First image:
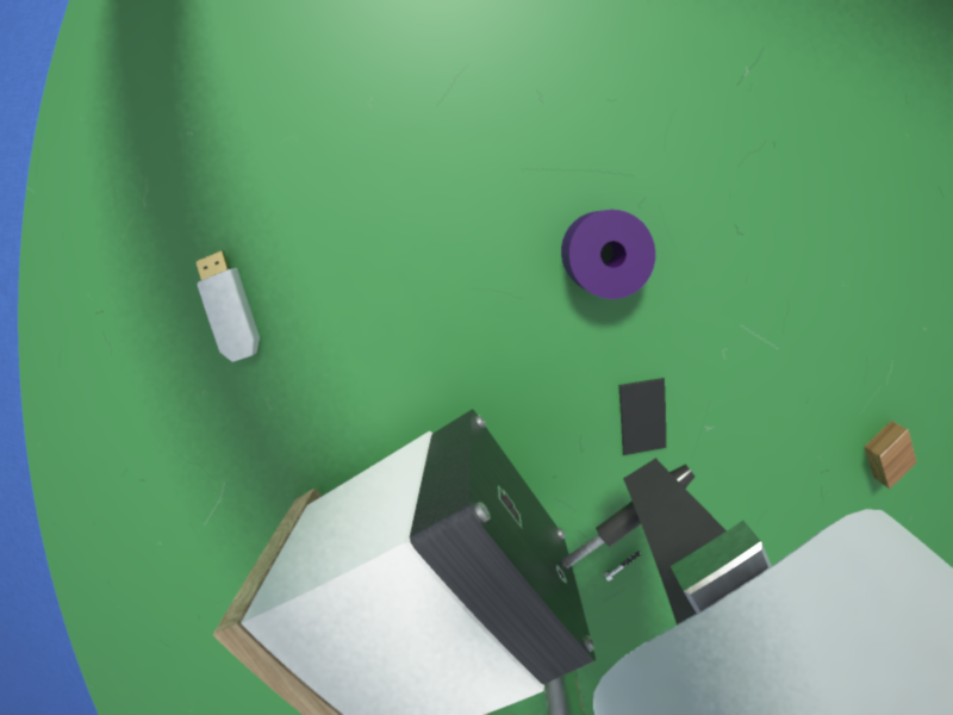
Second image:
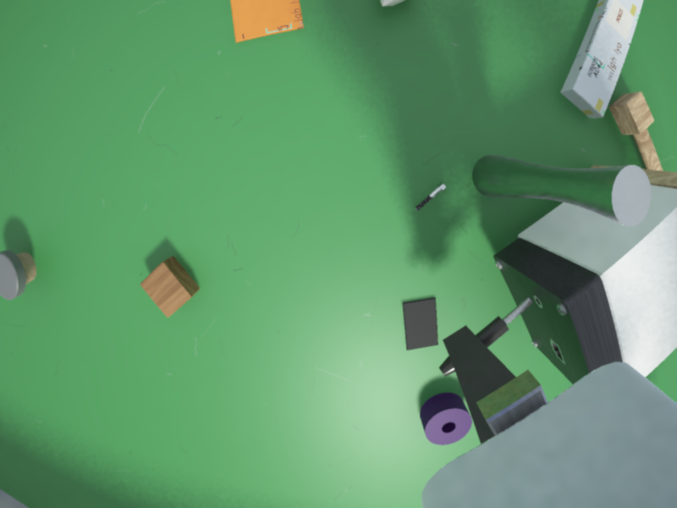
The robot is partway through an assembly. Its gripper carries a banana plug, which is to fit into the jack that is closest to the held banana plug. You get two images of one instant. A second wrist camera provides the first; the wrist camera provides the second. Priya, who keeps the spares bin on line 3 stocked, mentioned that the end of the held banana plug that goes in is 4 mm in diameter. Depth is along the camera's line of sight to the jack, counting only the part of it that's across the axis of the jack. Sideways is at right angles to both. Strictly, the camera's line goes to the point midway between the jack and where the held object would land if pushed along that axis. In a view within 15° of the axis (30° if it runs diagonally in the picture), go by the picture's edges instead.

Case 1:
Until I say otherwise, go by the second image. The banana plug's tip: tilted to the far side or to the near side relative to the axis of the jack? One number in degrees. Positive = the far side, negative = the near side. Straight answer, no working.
-4
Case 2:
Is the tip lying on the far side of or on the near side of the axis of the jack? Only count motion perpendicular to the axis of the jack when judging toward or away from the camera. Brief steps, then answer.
The second image: tip at [530, 299], jack at [538, 301]
The first image: tip at [563, 564], jack at [561, 574]
Let g be the gap along the axis, d the offset away from the second image's camera, and s the offset downward in the second image
s ≈ -3.1 mm
In the second image it looks 2.4 mm out along the axis: 0.97 g + 0.25 d = 2.4
In the first image it looks -2.8 mm across the axis (down is positive): -0.95 d - 0.31 s = -2.8
Solving: g = 1.5 mm, d = 4.0 mm
=> far side
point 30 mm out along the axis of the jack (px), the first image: [634, 533]
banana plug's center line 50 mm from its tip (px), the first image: [674, 482]
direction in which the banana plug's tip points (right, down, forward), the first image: [-0.75, 0.63, 0.16]
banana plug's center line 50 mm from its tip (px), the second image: [453, 363]
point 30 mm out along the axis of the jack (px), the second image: [488, 336]
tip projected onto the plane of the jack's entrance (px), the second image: [533, 297]
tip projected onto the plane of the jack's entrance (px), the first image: [559, 566]
